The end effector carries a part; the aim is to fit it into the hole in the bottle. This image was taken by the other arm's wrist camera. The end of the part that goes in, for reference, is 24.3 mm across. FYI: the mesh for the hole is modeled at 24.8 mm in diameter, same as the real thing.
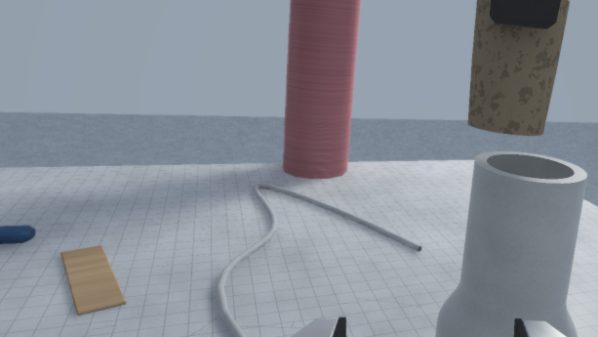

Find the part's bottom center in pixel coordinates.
(505,128)
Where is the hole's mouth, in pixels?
(529,165)
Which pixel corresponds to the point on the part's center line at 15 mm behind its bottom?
(512,77)
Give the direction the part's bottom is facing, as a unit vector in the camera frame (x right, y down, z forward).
[-0.11, 0.98, 0.15]
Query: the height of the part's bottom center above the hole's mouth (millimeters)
9.1 mm
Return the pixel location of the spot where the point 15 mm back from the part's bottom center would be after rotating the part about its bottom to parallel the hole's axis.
(511,77)
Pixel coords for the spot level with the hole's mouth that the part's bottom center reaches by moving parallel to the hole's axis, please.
(501,158)
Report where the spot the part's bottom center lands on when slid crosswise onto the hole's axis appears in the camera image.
(534,134)
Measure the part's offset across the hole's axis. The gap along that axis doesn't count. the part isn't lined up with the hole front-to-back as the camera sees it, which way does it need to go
forward, toward the camera
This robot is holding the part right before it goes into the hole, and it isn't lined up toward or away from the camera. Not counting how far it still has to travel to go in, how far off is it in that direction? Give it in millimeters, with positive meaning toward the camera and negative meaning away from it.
-3.8 mm
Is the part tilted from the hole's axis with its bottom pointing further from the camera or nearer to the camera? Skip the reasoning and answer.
nearer
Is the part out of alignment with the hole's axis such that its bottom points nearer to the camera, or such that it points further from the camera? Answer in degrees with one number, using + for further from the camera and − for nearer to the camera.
-3.0
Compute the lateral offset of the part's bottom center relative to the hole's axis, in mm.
9.2 mm
